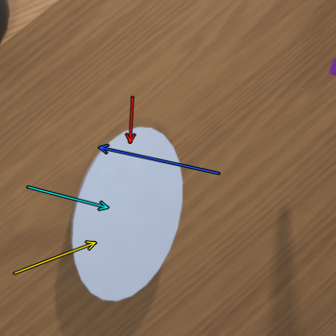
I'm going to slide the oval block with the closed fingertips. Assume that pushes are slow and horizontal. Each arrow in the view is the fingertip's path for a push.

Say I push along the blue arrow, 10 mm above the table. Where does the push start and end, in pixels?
From (219, 173) to (99, 147)

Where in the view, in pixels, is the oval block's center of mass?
(124, 210)

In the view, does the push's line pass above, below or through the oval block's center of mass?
Above it

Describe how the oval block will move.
It slides, and turns counterclockwise by about 40° (seen from above).
